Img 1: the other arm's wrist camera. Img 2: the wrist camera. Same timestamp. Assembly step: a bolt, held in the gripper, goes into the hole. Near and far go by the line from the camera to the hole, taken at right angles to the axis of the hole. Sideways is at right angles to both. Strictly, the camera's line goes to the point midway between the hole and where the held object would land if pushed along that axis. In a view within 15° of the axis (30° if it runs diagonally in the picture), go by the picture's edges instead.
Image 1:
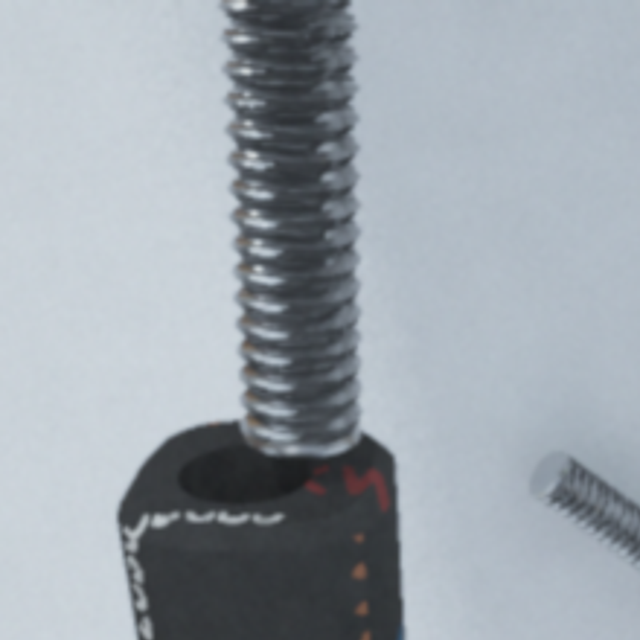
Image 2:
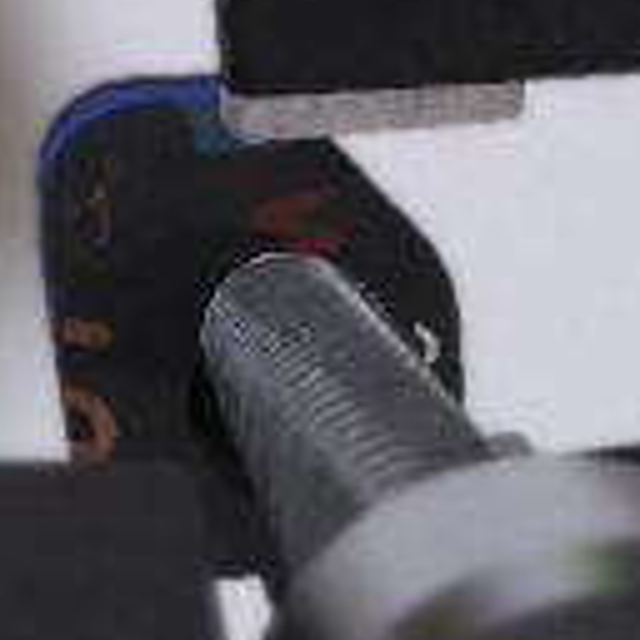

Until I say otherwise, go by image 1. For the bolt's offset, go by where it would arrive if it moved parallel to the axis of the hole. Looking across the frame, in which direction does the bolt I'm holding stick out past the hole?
To the right.

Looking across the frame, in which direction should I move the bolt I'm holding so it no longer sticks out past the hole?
To the left.

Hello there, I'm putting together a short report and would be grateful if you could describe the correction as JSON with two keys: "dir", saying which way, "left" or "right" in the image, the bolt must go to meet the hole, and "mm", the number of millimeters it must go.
{"dir": "left", "mm": 3.9}

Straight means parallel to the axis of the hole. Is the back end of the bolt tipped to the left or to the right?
right

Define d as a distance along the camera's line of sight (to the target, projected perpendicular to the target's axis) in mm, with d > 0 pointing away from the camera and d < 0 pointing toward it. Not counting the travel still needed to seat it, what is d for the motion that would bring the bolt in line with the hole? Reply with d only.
0.7

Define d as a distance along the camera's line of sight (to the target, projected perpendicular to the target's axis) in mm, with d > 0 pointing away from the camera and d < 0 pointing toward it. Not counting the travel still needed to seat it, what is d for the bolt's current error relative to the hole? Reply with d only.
-0.7

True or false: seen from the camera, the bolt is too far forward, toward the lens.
True
